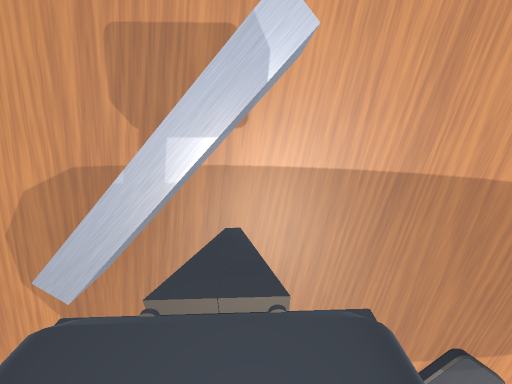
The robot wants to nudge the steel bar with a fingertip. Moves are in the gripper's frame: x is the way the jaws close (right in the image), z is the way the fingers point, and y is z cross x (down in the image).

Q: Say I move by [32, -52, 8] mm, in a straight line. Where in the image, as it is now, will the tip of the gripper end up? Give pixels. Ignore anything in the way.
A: [292, 134]

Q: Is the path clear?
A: Yes.

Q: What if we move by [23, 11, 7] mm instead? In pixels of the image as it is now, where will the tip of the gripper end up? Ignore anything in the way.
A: [270, 237]
